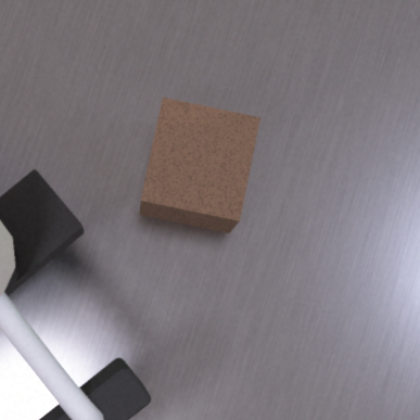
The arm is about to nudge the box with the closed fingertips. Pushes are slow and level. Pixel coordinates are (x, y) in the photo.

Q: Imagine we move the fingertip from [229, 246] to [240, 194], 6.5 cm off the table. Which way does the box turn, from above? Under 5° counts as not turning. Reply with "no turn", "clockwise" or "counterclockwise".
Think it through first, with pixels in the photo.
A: In the photo, it goes mostly up.
The center of mass is at [197, 168]. Projected to the push's height, it's at [200, 160].
The push's line passes right of the center of mass.
Pushing up, right of the center of mass, turns it counterclockwise.
Answer: counterclockwise
